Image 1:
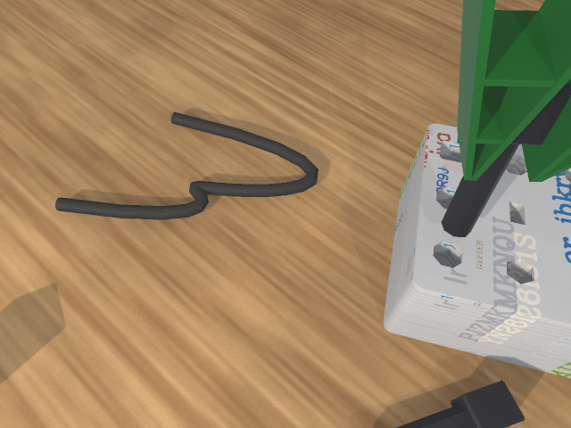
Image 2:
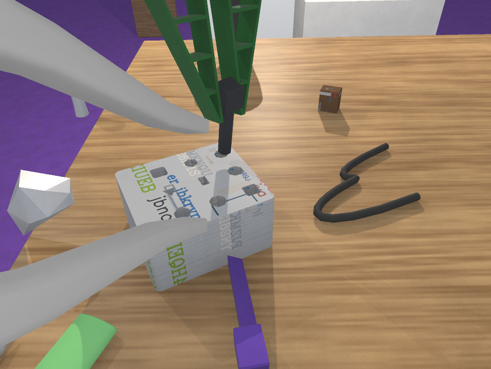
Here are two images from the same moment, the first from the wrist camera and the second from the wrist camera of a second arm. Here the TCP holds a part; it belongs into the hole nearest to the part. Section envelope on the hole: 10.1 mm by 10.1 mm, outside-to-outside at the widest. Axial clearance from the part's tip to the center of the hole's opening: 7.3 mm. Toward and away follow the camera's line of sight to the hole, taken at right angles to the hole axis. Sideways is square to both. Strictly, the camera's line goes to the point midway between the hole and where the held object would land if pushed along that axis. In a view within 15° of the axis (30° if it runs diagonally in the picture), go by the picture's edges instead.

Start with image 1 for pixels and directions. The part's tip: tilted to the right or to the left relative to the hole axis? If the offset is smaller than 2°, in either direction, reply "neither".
Right
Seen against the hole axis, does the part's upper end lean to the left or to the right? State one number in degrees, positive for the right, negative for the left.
-6
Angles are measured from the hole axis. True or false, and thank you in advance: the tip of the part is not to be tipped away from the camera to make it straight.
False
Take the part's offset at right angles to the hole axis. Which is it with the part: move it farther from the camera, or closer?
Move it closer to the camera, 6.4 mm.
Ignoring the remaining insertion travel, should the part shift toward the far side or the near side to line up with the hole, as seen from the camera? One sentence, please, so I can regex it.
It should shift toward the near side.
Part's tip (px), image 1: (455, 227)
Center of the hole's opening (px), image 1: (447, 254)
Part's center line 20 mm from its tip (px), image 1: (477, 184)
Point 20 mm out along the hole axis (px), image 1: (469, 224)
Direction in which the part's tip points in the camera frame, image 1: [-0.06, 0.70, 0.71]
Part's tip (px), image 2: (224, 150)
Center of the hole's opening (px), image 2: (221, 153)
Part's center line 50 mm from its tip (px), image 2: (228, 95)
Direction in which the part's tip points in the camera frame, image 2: [-0.09, 0.66, 0.75]
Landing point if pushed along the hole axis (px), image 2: (225, 158)
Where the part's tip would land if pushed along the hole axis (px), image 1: (448, 237)
